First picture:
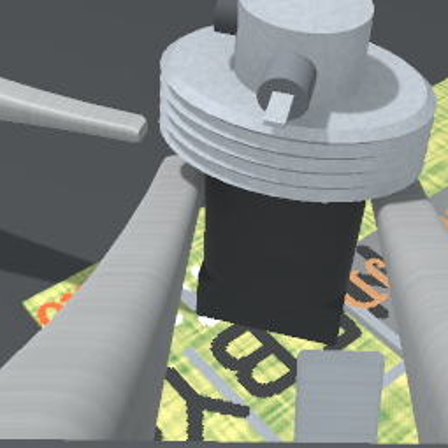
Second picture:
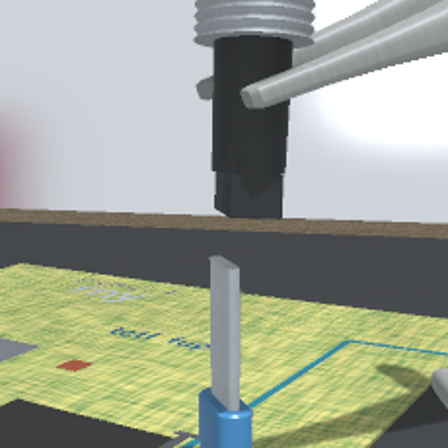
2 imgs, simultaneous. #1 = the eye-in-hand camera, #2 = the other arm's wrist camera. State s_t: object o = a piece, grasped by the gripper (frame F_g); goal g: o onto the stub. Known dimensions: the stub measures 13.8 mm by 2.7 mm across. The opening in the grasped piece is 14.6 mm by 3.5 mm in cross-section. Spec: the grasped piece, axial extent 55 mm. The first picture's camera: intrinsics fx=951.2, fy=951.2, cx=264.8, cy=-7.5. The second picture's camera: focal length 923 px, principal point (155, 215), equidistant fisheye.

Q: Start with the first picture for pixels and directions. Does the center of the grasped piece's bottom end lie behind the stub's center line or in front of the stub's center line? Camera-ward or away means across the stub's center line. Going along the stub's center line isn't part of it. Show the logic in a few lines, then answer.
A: The first picture: bottom at (271, 305), stub at (341, 357)
The second picture: bottom at (246, 214), stub at (224, 262)
Let g be the gap along the axis, d the offset away from the first picture's camera, and s the offset to the right in the first picture
s ≈ -11.0 mm
In the first picture it looks 6.2 mm out along the axis: 0.66 g + 0.75 d + 0.04 s = 6.2
In the second picture it looks 9.3 mm out along the axis: 0.98 g - 0.06 d + 0.2 s = 9.3
Solving: g = 11.6 mm, d = -1.4 mm
Final answer: in front
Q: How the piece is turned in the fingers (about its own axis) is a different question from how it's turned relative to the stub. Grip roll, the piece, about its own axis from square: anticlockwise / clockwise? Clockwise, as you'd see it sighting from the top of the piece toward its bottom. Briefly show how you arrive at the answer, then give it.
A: Across its bottom, its midline runs from (203, 289) to (341, 320)
Square in the fingers, that would run from (201, 300) to (341, 309)
So it's rolled about 11° clockwise
Final answer: clockwise
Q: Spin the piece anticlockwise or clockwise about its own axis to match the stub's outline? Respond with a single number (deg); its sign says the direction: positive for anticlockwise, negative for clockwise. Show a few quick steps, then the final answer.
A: Across its bottom, its midline runs from (203, 289) to (341, 320)
Matched to the stub, that would run from (201, 300) to (341, 309)
So it's rolled about 11° clockwise
Final answer: +11
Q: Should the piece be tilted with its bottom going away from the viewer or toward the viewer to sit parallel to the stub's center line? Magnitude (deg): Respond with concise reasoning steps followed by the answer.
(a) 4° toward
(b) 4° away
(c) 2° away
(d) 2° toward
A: If it were straight, the piece would be seen about 44° from end-on
It's seen about 40° from end-on
Its top leans 44 - 40 = 4° toward the viewer, so its bottom points away from the viewer
Final answer: a
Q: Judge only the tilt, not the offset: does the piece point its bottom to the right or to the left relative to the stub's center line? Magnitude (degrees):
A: 4° left
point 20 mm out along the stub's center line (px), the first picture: (348, 261)
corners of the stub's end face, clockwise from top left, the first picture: (298, 349), (383, 351), (385, 365), (298, 363)
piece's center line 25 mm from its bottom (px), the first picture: (285, 182)
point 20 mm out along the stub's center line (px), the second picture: (223, 165)
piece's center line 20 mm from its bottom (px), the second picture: (250, 110)
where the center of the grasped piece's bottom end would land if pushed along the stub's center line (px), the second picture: (246, 273)
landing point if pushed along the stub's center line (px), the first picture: (270, 359)
